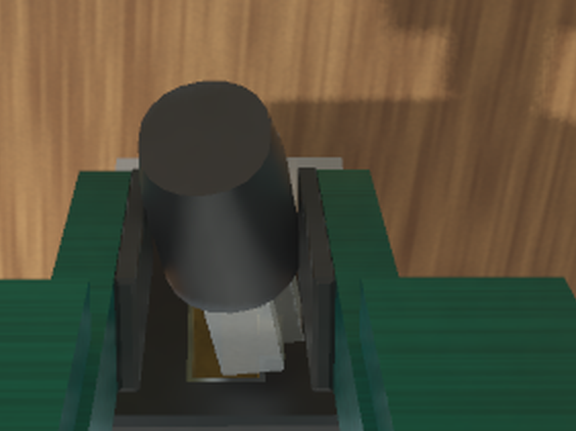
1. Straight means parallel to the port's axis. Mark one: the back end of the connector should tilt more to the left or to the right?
right
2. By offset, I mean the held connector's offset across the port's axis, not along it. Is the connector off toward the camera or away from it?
toward
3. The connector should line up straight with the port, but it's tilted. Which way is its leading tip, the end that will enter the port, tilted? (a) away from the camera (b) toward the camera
a
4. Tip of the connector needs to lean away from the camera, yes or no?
No
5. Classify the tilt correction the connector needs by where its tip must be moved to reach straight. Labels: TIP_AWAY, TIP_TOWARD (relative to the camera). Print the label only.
TIP_TOWARD
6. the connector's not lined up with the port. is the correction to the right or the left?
to the left
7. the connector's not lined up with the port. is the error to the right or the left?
to the right
